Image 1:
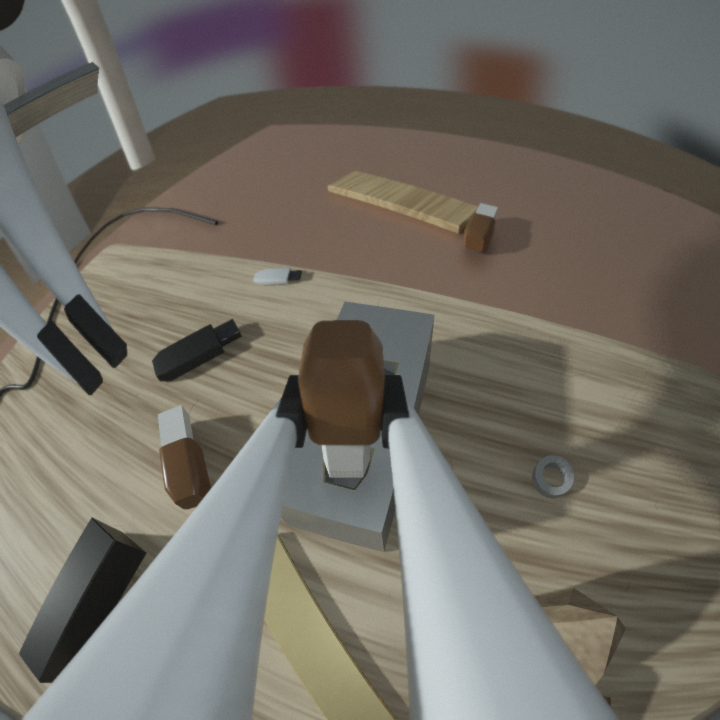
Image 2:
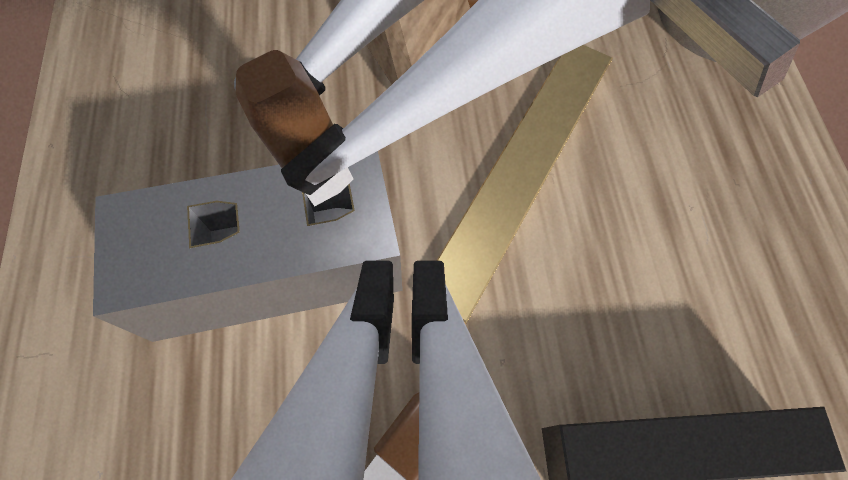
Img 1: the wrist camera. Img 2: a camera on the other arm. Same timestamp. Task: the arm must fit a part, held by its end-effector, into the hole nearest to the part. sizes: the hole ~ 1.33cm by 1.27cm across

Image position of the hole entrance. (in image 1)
[346, 464]
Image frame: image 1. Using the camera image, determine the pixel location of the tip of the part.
[346, 456]
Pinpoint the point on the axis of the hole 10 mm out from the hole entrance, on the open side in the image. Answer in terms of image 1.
[342, 450]
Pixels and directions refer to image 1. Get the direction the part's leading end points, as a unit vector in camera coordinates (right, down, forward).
[0.00, 0.71, 0.71]
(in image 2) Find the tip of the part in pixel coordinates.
[326, 179]
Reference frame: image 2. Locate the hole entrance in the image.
[328, 201]
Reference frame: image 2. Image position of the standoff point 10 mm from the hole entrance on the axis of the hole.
[322, 185]
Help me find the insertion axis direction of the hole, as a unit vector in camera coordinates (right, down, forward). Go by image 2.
[-0.02, 0.38, 0.92]
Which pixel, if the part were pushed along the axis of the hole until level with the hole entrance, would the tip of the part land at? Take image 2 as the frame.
[331, 195]
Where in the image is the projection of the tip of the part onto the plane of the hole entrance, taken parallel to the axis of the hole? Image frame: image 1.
[350, 470]
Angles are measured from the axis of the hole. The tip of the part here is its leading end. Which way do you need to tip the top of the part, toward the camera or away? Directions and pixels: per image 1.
toward
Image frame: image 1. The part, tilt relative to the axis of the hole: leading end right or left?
Left
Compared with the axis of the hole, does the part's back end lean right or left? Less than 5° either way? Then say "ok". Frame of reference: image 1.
Right
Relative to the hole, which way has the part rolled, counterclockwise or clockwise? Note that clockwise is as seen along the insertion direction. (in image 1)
Counterclockwise
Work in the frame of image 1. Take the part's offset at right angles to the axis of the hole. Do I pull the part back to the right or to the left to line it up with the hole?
left
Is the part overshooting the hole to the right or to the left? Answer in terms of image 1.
right
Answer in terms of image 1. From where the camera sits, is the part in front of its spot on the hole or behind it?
in front
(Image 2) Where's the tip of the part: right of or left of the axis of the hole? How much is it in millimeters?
1.6 mm right
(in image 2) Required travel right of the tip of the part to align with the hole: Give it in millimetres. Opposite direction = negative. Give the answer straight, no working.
-1.6
